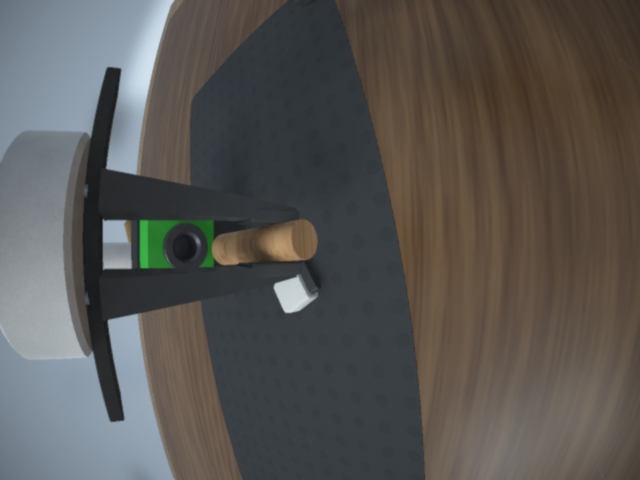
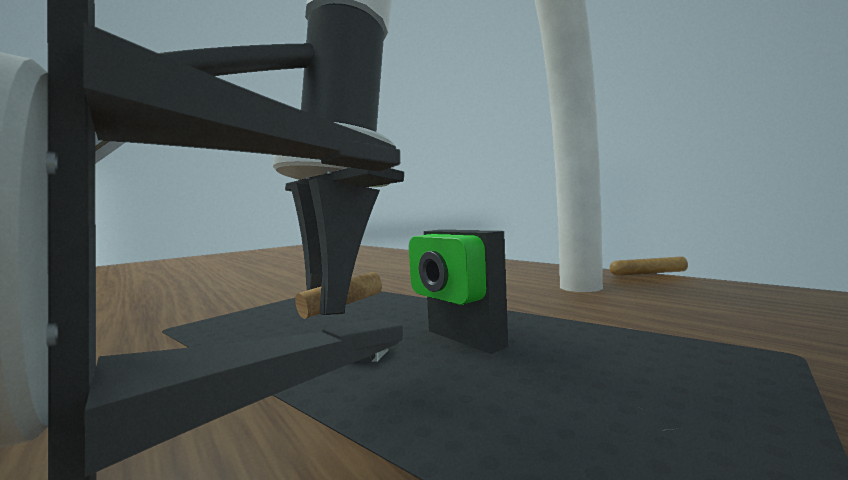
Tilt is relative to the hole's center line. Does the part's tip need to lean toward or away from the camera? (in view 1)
It needs to lean away from the camera.
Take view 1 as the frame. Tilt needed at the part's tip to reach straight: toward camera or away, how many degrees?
Away, 4.1°
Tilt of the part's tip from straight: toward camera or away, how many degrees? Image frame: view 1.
Toward, 4.1°
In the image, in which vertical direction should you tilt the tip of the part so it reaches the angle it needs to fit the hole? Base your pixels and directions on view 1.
Up
